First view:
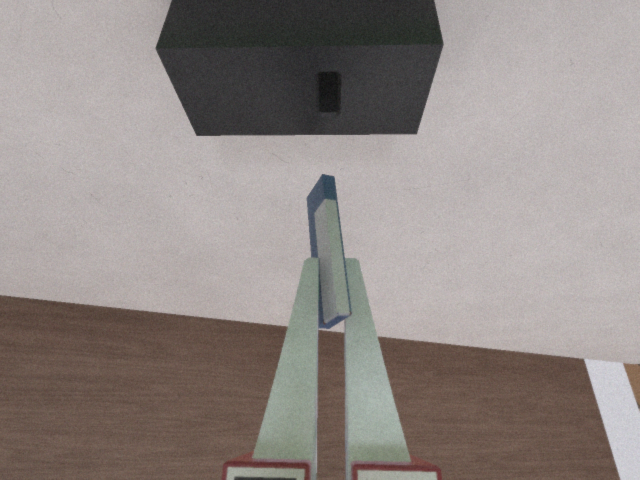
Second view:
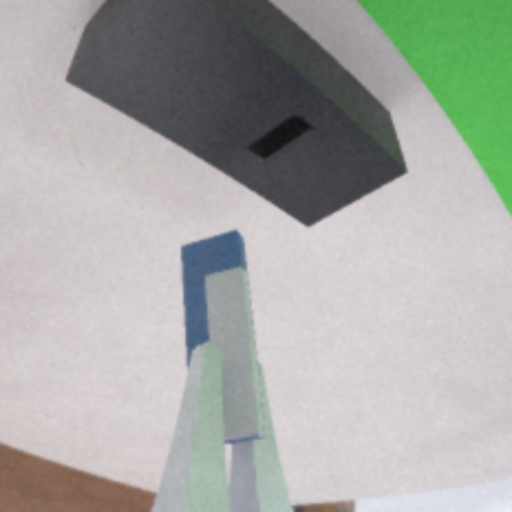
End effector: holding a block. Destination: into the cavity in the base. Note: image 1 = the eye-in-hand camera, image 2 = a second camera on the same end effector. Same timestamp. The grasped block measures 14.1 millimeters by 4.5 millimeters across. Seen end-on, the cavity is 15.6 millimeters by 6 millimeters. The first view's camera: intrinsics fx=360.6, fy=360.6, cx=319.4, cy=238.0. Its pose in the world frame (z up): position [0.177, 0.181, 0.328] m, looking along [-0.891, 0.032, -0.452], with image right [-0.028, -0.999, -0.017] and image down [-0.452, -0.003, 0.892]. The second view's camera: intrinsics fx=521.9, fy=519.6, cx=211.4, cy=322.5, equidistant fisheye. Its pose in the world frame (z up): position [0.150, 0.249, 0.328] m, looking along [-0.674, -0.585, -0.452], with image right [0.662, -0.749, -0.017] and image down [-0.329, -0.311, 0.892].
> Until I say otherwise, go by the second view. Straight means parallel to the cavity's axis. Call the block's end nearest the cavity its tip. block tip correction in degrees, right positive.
5

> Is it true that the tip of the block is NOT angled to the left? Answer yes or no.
no

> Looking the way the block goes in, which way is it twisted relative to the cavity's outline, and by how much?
Clockwise, 25°

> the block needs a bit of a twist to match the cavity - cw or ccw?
ccw

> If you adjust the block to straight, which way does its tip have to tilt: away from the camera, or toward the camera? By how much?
Away from the camera, 3 degrees

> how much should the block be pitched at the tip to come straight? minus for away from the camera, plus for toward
-3°

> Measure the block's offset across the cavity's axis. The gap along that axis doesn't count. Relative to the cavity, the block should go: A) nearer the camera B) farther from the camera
A

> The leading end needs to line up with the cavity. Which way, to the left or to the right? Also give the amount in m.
0.0163 m right

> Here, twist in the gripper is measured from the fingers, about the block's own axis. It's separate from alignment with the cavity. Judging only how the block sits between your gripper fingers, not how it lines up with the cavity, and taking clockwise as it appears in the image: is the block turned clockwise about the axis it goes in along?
Yes

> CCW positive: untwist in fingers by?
+25°
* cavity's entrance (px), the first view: (328, 95)
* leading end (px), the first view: (319, 186)
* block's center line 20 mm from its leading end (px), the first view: (325, 238)
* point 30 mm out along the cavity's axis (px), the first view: (327, 173)
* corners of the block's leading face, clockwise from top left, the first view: (322, 173), (333, 175), (317, 198), (307, 196)
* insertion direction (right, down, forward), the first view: [0.02, -0.89, 0.45]
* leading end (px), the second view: (212, 240)
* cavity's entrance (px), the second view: (279, 140)
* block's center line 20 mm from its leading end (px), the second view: (218, 319)
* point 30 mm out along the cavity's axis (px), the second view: (288, 242)
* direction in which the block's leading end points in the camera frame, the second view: [-0.07, -0.91, 0.40]
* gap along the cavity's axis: 0.0203 m
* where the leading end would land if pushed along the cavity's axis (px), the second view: (213, 176)
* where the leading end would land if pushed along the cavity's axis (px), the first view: (320, 140)

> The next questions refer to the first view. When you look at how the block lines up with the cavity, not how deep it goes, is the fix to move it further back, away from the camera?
No

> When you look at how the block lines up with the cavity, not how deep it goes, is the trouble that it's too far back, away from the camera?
Yes
